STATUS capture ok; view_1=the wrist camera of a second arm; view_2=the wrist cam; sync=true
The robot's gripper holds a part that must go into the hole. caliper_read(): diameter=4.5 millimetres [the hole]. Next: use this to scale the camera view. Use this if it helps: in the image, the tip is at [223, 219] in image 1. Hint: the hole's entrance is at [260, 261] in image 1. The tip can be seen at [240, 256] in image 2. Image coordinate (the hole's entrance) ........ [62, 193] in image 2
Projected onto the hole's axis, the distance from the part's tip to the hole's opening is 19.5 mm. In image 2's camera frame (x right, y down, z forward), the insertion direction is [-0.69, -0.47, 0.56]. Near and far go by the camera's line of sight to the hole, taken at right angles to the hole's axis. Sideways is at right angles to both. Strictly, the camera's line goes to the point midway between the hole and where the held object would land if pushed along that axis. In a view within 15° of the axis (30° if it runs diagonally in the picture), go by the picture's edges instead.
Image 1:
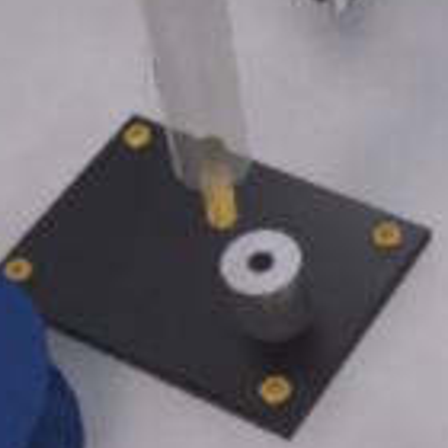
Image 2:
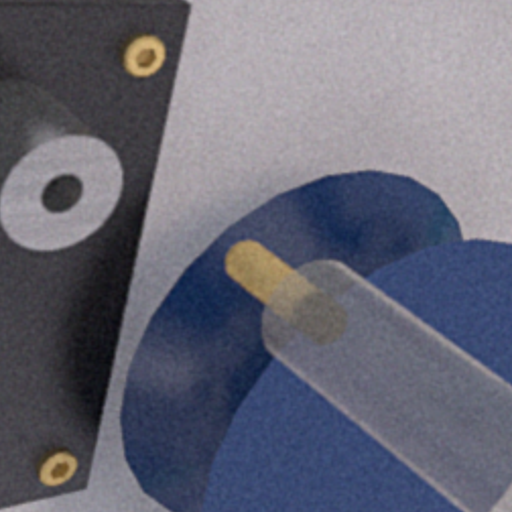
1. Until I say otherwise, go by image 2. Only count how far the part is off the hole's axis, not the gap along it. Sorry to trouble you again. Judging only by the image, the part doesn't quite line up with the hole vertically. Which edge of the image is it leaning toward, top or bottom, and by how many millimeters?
Top, 7 mm

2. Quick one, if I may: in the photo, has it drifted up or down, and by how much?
Up, 7 mm

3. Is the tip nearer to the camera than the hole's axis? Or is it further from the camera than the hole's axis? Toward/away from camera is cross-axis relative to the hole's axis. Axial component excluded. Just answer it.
further

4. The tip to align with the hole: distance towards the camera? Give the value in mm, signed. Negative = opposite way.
+4

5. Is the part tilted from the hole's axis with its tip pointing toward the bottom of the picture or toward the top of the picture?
down

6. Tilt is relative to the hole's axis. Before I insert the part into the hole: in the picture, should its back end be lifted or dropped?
Dropped

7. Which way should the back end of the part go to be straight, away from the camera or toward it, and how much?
Away from the camera, 5 degrees.

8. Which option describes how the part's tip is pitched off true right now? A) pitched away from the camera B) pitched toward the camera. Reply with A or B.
A
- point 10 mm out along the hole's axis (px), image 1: [248, 220]
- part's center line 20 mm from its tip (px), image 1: [204, 118]
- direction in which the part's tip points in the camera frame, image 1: [0.00, 0.51, 0.86]
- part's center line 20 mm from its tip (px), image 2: [364, 352]
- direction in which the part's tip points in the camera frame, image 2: [-0.69, -0.39, 0.61]
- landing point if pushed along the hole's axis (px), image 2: [135, 163]
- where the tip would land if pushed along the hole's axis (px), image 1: [249, 302]

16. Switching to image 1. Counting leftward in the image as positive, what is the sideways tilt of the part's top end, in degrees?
-5°

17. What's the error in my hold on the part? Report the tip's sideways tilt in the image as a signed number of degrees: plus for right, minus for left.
-5°
